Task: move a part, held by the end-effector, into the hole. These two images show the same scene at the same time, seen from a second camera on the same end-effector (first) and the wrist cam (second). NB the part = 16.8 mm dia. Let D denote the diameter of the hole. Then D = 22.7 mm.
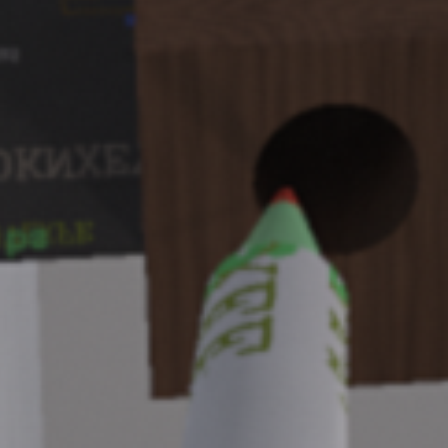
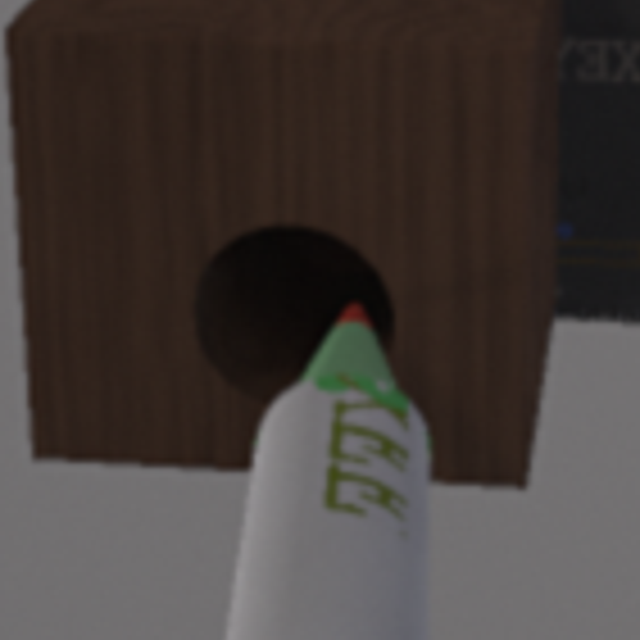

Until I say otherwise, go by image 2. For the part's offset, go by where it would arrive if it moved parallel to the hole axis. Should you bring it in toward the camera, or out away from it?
Out away from it
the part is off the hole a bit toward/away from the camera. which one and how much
toward, 4 mm
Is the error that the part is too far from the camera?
No
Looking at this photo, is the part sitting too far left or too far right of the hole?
It's sitting too far right.
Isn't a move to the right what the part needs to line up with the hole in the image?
No
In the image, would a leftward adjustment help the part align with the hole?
Yes
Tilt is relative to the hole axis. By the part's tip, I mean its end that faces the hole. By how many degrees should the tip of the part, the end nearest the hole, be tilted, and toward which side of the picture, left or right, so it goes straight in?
6° to the right
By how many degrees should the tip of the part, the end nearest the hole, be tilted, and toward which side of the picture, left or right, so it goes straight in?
6° to the right
